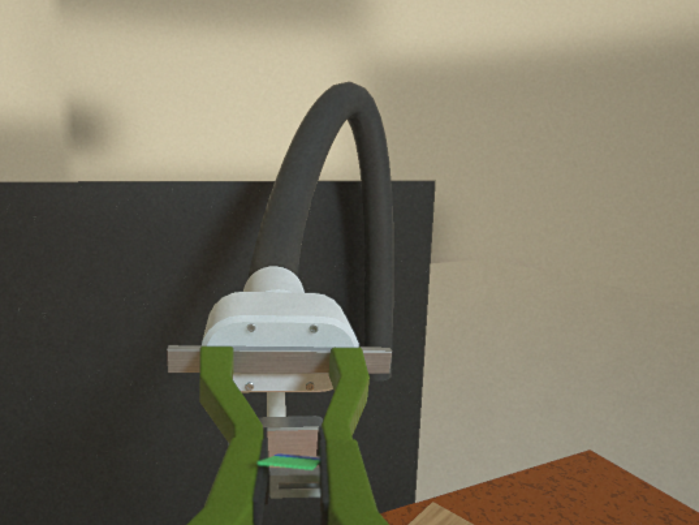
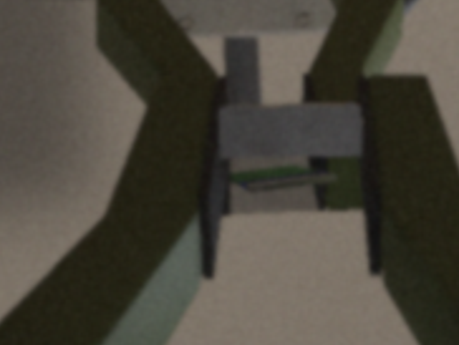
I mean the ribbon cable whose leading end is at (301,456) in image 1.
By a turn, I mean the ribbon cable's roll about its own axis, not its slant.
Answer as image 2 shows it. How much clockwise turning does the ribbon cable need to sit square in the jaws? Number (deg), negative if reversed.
3.9
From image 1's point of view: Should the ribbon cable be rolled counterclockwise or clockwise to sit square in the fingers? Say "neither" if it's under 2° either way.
counterclockwise
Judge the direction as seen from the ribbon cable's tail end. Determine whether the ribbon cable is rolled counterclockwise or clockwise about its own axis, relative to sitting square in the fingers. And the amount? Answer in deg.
clockwise, 3.9°
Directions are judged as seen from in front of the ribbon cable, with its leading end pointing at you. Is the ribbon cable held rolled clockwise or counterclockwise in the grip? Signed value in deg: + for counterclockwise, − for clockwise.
3.9
